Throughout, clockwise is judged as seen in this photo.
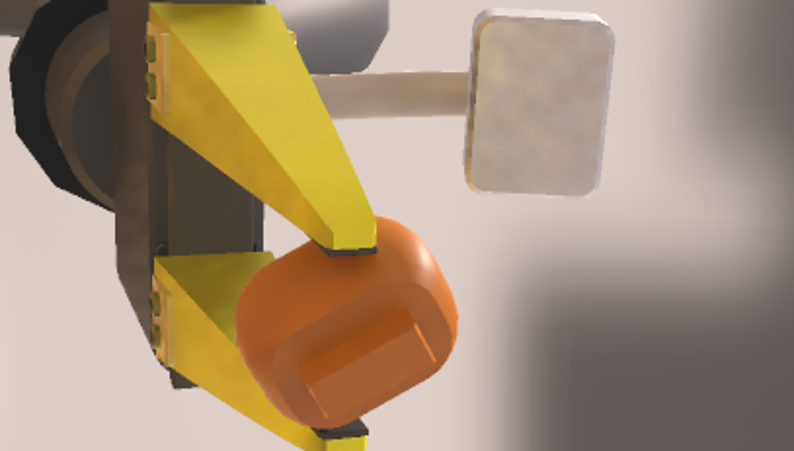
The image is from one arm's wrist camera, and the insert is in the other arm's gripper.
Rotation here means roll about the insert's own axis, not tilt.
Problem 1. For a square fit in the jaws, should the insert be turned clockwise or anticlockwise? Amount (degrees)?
30° clockwise
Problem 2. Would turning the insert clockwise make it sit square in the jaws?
Yes
